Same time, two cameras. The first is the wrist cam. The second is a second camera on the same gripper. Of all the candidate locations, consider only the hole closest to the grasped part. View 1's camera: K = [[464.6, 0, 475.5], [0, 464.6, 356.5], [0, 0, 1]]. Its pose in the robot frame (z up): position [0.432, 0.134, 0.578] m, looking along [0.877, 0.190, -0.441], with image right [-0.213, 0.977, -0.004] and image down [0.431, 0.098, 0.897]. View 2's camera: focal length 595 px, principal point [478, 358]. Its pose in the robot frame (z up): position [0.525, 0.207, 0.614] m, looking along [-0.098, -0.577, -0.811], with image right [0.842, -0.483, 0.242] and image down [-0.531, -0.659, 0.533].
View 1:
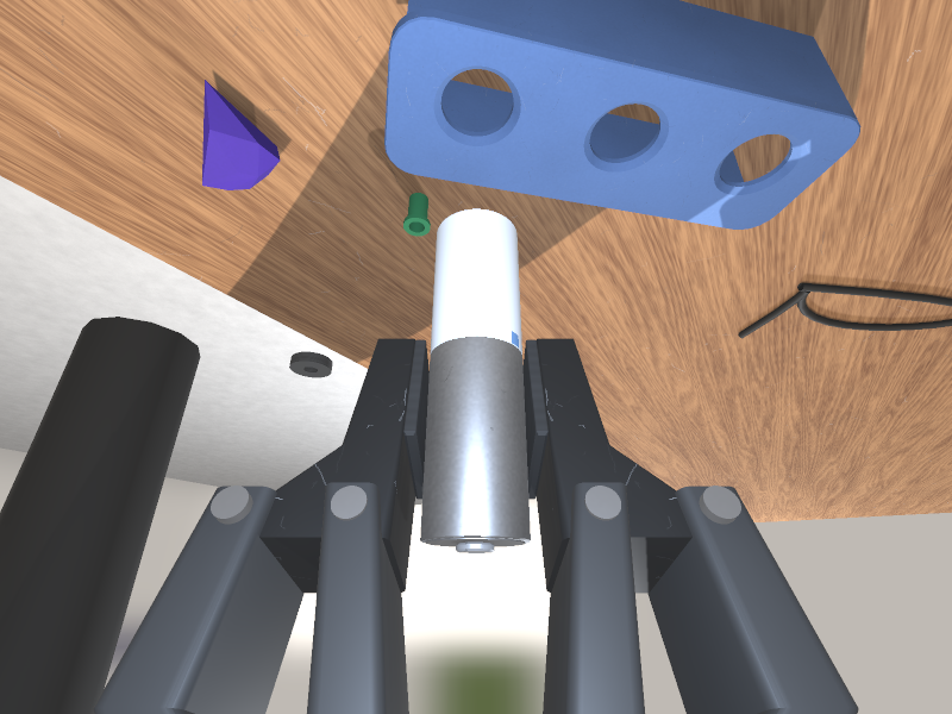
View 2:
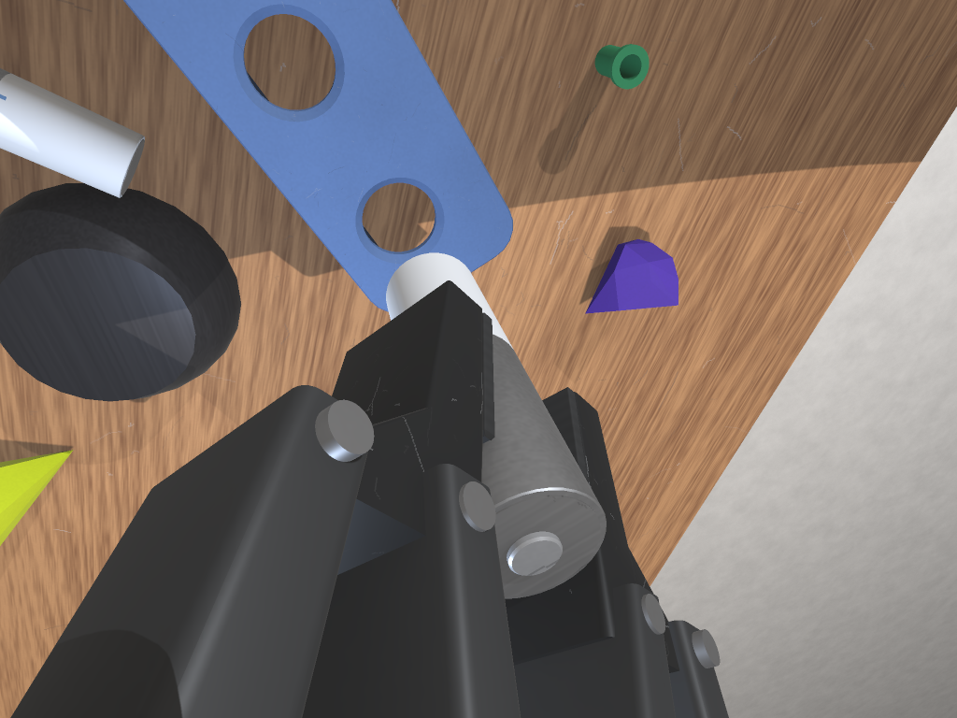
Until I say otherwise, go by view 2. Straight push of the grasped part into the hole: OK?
Yes. It's lined up and straight, so slide it straight in.
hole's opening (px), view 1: [477, 109]
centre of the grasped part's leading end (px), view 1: [476, 236]
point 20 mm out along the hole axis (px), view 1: [477, 162]
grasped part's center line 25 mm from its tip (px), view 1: [476, 332]
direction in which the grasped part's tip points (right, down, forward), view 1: [0.00, -0.90, 0.44]
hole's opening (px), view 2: [400, 222]
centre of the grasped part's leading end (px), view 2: [431, 294]
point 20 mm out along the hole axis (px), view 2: [412, 251]
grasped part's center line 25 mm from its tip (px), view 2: [457, 360]
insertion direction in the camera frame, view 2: [-0.24, -0.53, 0.81]
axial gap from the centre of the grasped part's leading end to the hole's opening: 43.1 mm
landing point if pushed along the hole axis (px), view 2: [401, 220]
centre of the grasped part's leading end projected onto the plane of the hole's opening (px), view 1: [477, 111]
